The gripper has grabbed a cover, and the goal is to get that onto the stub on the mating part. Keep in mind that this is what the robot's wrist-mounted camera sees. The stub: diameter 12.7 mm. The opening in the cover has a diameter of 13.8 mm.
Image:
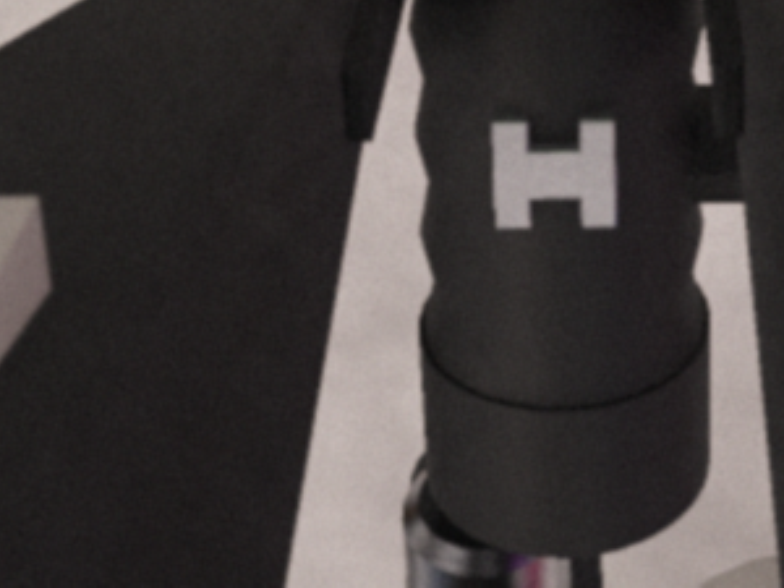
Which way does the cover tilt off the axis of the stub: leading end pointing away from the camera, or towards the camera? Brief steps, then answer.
Leading end at x=568, y=459
30 mm back along its center line: x=559, y=107
If it were straight, that would be at x=562, y=131
The difference has a component of 26.4 px away from the camera
At about 8.47 px/mm, that's 26.4 / 8.47 = 3.1 mm
Its back end leans asin(3.1 / 30) = 6° that way, so its leading end points towards the camera
Final answer: towards
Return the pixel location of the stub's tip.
x=484, y=497
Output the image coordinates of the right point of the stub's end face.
x=552, y=493
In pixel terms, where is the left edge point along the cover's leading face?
x=426, y=467
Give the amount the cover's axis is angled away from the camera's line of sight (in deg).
51
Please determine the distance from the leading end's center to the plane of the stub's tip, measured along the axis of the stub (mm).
3.1
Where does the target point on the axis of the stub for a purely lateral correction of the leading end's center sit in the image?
x=483, y=467
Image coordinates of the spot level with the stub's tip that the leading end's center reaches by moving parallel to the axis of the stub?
x=569, y=489
